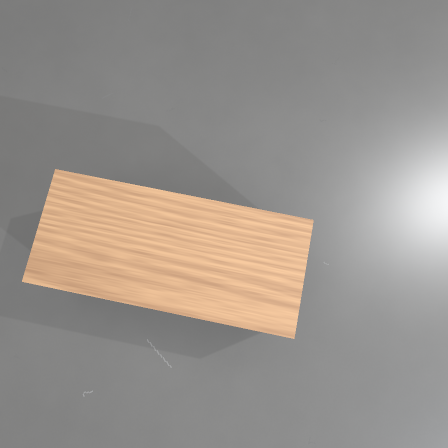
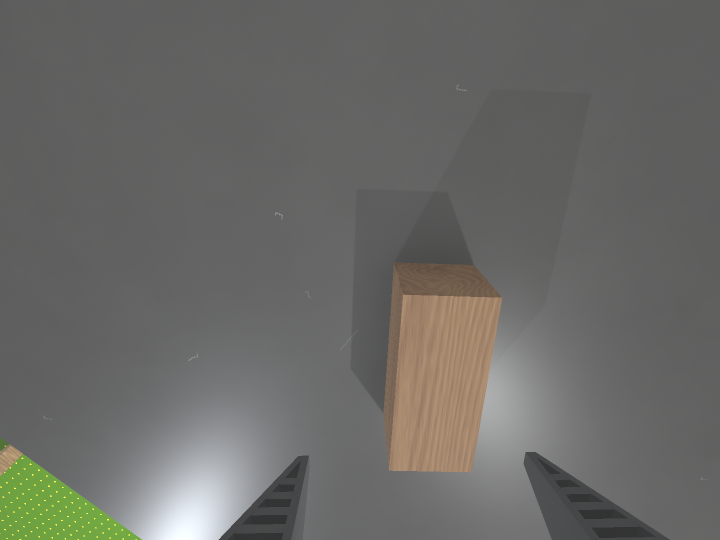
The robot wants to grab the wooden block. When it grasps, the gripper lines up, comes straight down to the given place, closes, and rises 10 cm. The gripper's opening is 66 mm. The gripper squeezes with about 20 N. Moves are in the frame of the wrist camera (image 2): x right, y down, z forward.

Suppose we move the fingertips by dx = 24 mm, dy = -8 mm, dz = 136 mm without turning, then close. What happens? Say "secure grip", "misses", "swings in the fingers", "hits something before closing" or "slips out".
hits something before closing

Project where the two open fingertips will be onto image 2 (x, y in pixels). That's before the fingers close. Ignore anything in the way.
(373, 347) and (474, 345)

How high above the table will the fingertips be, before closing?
33 mm

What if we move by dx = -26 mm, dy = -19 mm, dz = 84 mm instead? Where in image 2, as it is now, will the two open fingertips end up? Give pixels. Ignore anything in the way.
(279, 345) and (406, 343)

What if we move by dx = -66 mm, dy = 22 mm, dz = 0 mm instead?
(95, 534) and (311, 530)

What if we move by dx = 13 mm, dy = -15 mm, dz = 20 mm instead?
(352, 390) and (535, 387)

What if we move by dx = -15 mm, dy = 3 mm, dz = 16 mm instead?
(272, 447) and (462, 444)

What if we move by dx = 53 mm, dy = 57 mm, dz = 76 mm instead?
(434, 500) and (565, 498)

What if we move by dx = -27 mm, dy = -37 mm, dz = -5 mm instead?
(215, 344) and (439, 340)

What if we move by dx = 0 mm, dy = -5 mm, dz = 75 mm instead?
(328, 377) and (461, 375)
